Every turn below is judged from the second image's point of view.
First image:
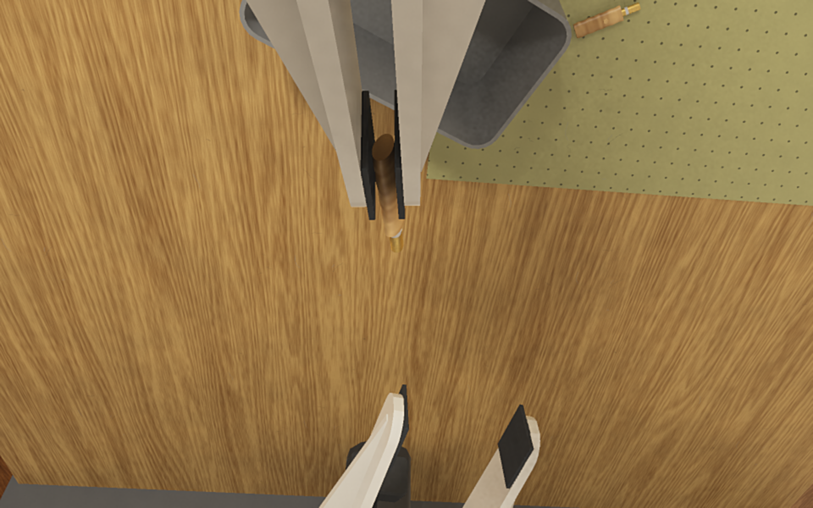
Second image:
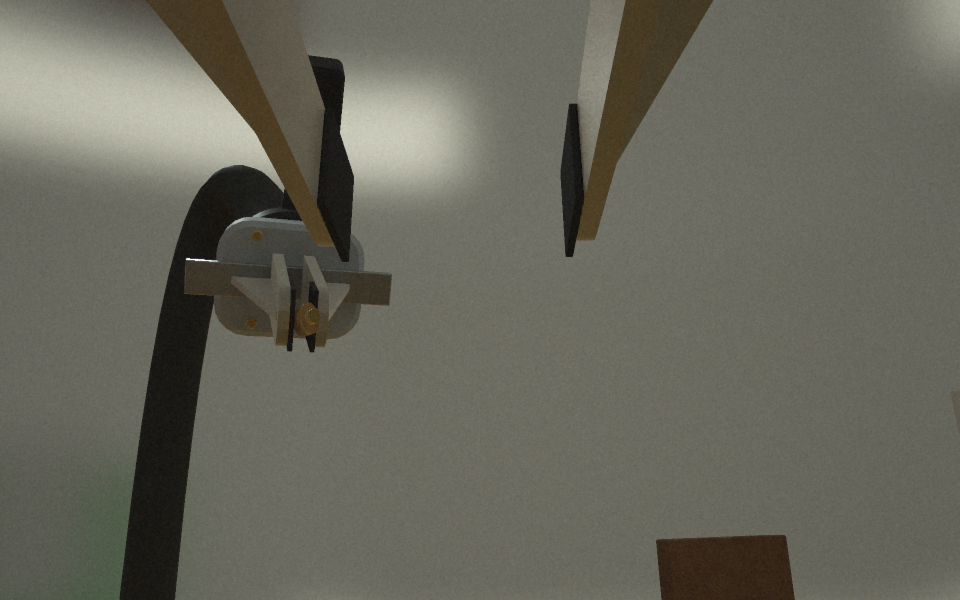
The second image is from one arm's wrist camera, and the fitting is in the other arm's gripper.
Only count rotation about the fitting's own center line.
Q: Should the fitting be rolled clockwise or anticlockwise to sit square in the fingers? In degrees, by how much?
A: 13.1° clockwise
